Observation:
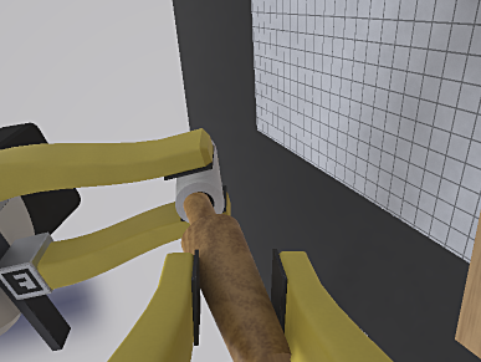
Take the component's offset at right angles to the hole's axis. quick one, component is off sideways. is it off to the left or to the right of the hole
to the left
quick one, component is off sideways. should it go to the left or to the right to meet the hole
to the right
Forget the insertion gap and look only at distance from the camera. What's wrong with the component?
Too close to the camera.
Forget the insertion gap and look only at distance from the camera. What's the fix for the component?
Move it away from the camera.
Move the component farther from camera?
Yes
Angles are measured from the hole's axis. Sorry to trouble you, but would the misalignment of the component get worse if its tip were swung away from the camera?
No
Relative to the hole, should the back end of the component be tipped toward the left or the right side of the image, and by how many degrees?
Toward the left side, 14 degrees
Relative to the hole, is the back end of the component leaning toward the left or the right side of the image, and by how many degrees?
Toward the right side, 14 degrees
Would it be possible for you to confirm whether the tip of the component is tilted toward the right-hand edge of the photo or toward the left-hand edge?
It is tilted toward the left-hand edge.
